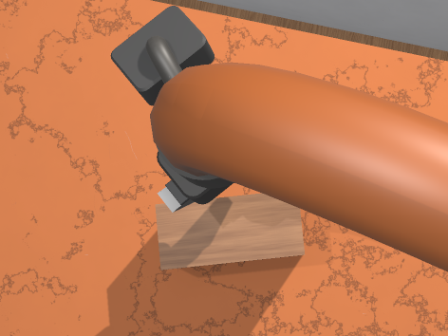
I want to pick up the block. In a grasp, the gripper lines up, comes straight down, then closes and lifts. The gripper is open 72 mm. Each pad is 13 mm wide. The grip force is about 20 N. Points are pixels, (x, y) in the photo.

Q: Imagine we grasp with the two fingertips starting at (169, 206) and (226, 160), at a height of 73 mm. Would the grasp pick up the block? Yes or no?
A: No
